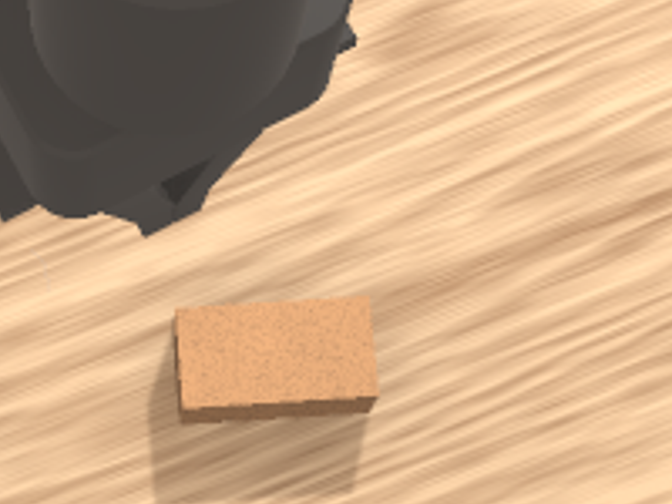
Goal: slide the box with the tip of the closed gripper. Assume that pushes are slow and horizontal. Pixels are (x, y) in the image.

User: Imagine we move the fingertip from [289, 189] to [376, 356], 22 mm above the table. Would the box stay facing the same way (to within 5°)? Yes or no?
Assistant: No
